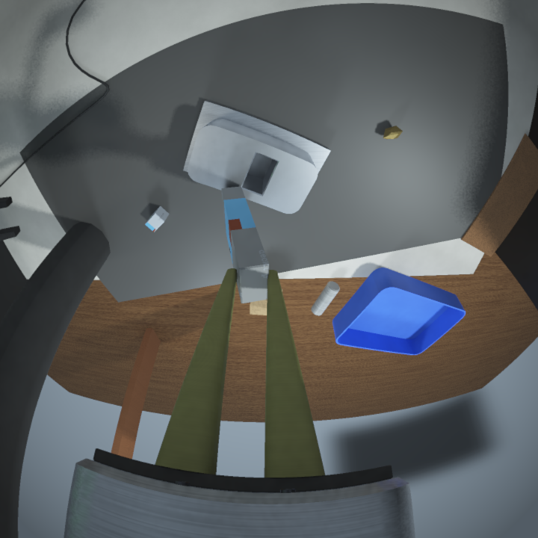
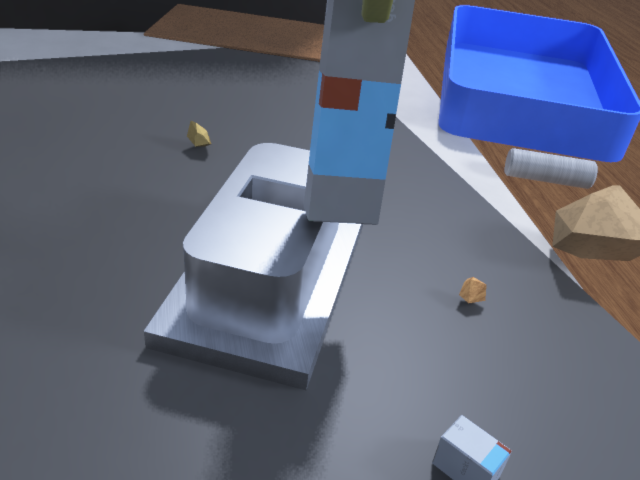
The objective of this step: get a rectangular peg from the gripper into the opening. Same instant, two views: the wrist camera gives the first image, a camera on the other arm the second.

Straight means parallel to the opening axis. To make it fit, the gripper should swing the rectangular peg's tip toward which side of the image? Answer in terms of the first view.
Right
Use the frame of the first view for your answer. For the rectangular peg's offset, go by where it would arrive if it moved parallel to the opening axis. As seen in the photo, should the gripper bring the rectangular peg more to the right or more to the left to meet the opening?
It should bring it more to the right.
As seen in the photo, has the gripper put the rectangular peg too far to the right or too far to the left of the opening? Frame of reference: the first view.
It has put it too far to the left.
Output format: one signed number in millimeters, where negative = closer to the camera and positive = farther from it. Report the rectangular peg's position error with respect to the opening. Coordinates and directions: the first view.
31
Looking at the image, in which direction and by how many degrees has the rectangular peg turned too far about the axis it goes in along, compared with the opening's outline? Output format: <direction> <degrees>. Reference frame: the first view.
counterclockwise 21
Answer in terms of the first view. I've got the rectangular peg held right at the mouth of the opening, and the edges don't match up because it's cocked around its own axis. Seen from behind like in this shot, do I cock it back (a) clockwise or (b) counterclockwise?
a
